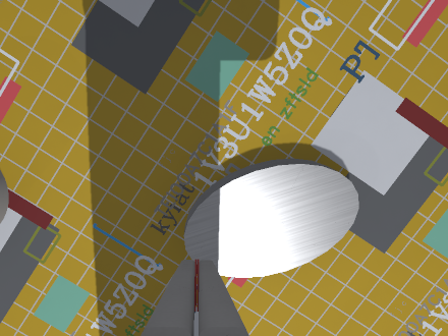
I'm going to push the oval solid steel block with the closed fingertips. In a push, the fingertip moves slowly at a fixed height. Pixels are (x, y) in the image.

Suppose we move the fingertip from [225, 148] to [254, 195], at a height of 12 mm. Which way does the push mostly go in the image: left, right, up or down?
down

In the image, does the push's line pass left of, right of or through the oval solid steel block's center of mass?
Through it

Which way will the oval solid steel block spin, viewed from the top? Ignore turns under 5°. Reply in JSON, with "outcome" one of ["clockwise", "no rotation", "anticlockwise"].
{"outcome": "no rotation"}
